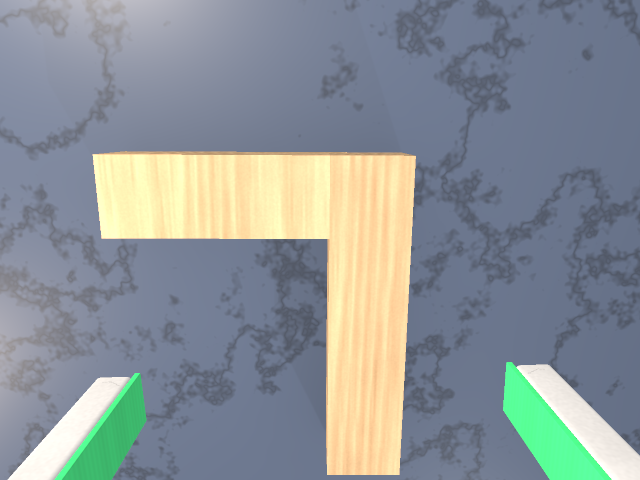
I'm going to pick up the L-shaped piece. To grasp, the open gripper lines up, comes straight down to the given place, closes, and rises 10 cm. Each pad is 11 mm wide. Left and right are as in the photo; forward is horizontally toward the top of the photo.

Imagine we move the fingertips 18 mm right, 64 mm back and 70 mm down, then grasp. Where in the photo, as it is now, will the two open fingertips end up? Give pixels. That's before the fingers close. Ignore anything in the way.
(268, 442) and (463, 436)

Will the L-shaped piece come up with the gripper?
Yes

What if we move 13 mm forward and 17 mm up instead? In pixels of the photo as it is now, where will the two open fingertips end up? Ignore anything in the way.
(101, 384) and (550, 370)

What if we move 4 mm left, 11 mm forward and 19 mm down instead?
(153, 314) and (463, 305)
